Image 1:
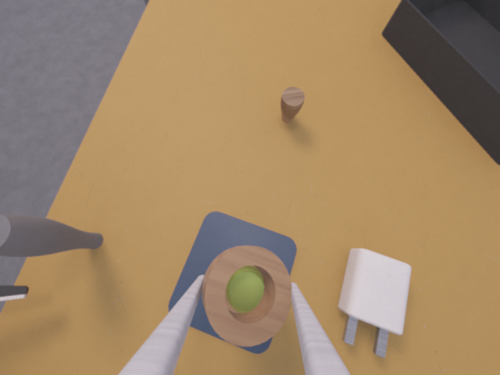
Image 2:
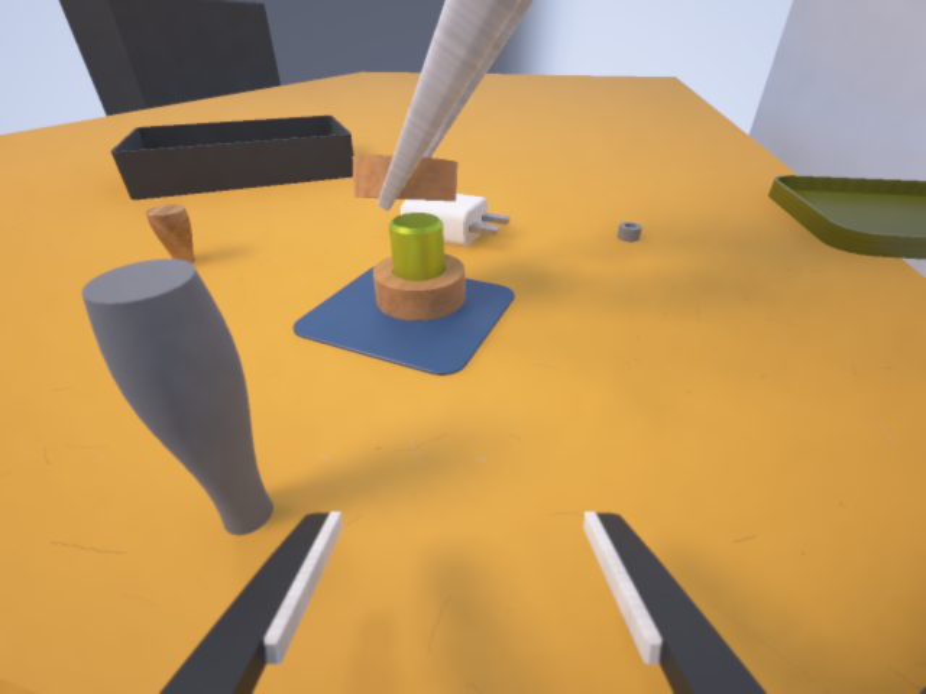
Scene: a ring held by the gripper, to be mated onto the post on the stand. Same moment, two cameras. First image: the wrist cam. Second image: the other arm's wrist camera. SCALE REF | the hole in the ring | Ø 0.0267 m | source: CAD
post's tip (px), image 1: (246, 291)
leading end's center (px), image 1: (242, 287)
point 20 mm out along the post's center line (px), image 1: (246, 297)
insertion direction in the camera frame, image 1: [0.00, 0.29, 0.96]
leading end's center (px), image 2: (405, 199)
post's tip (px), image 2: (415, 220)
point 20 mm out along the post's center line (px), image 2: (412, 176)
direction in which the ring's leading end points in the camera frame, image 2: [-0.04, 0.95, 0.31]
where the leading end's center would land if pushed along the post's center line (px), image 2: (407, 221)
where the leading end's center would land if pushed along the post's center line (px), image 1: (243, 284)

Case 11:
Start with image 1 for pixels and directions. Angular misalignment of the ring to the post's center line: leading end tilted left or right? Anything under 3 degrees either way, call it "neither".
left

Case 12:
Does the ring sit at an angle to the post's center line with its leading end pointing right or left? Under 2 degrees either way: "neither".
left

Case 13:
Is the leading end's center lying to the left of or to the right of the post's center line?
left

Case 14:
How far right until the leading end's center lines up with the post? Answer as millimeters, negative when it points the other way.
2.3

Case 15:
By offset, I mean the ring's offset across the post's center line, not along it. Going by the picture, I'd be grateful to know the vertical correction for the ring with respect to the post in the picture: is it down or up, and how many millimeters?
Down, 3.5 mm

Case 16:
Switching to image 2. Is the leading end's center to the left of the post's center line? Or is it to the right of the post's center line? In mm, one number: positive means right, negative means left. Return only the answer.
-3.9

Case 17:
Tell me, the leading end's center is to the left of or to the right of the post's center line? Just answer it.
left
